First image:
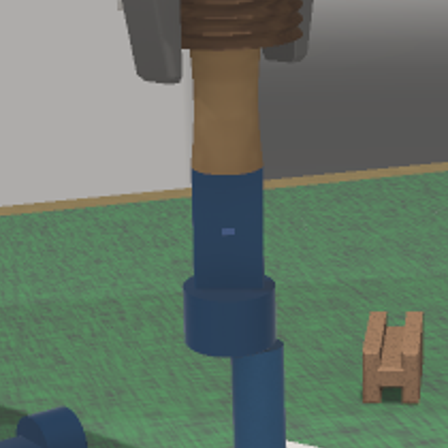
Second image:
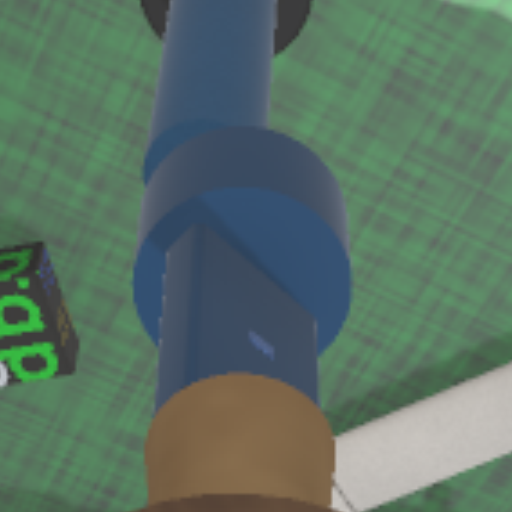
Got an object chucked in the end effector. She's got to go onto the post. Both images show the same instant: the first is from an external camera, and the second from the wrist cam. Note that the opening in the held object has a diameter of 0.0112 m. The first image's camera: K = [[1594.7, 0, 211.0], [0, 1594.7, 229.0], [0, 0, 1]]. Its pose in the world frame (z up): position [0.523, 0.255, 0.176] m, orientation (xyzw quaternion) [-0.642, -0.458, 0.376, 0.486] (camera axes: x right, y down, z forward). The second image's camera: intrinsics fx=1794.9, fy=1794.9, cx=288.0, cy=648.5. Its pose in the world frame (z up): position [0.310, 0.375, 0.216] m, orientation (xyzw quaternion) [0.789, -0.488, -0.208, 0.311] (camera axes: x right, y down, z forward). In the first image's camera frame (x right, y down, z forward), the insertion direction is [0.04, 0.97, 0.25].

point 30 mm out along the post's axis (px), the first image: (252,198)
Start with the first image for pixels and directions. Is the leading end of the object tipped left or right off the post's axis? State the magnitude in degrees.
left, 1°
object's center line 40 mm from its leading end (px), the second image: (239,482)
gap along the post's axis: 0.8 mm
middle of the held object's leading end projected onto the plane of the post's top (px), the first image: (230,344)
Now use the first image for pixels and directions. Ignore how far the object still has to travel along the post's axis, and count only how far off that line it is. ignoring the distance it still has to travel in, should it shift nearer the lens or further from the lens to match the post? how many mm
nearer the lens, 0.6 mm
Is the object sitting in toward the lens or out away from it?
out
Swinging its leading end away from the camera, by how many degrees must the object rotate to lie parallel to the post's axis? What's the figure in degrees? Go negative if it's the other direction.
-4
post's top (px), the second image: (203,176)
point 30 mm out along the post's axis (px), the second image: (180,376)
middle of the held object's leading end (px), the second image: (243,223)
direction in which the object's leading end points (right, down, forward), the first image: [0.02, 0.95, 0.31]
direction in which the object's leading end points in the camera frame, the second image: [-0.01, -0.65, 0.76]
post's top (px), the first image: (256,344)
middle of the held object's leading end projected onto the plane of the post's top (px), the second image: (243,218)
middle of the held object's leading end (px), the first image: (230,340)
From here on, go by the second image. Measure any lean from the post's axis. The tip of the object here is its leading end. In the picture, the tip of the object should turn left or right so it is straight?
right
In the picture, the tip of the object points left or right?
left
